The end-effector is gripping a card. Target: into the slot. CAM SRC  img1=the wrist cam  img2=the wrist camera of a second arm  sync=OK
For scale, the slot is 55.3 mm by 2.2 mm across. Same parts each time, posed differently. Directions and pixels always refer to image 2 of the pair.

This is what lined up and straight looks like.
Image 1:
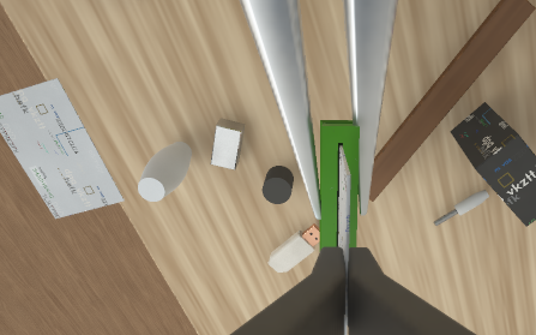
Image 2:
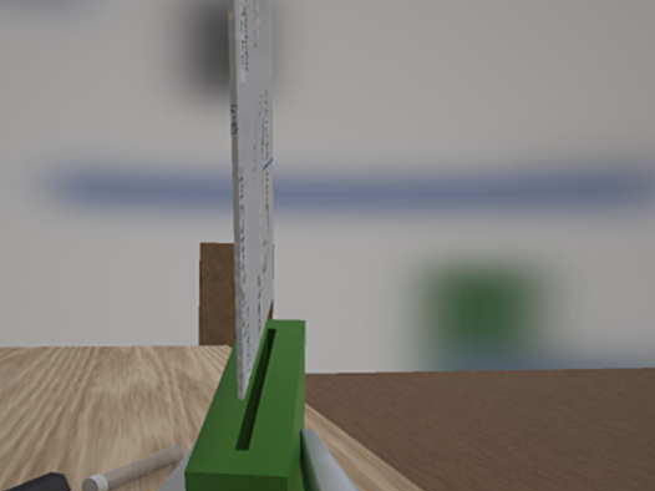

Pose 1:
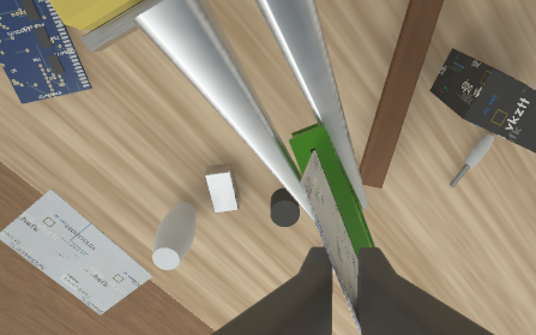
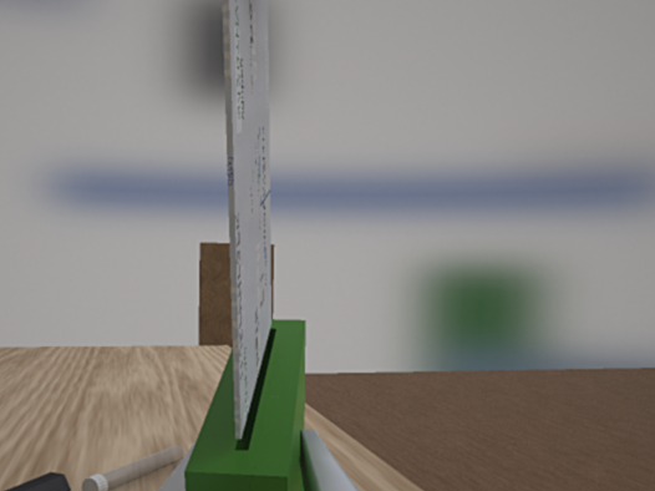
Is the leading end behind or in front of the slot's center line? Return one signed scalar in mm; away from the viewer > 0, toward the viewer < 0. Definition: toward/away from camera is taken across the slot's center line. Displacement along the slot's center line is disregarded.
0.1

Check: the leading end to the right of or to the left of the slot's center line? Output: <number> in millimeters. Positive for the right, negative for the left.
-0.5

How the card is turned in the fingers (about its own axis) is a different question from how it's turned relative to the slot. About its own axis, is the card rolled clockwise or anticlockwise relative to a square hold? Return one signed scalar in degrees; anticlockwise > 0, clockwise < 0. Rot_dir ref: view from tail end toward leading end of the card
22

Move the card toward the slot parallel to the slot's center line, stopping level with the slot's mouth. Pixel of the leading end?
(257, 376)

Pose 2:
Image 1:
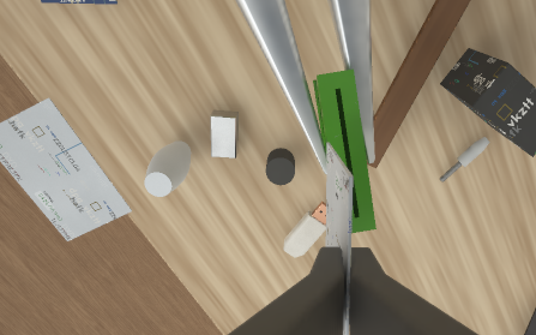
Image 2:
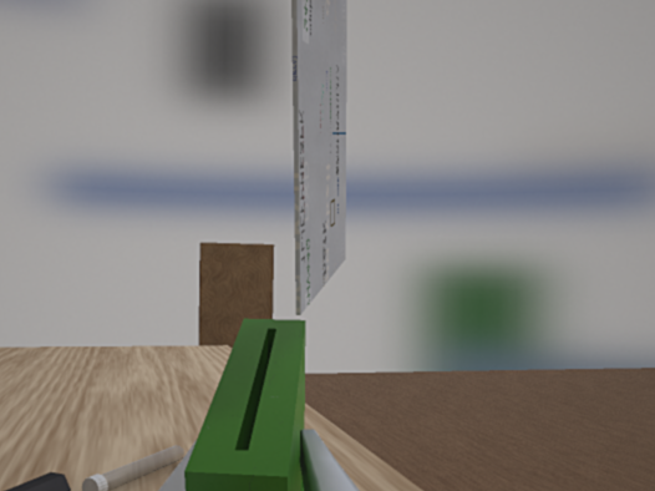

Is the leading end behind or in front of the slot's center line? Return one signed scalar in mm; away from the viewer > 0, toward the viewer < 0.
18.7

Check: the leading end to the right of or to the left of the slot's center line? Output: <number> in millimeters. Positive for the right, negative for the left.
13.5

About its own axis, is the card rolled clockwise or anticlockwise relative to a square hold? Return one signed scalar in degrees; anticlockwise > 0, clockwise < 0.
0

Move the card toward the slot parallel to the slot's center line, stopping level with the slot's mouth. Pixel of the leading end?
(324, 342)
